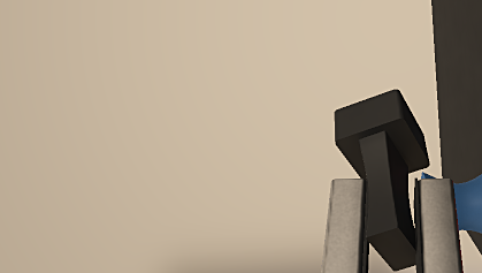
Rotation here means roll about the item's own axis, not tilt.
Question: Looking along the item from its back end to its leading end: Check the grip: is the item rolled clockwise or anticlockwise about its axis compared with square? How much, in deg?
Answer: Anticlockwise, 21.0°

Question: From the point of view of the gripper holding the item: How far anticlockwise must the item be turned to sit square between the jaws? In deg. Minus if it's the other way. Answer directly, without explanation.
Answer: -21.0

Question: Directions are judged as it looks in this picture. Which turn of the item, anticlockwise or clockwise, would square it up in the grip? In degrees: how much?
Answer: Clockwise, 21.0°
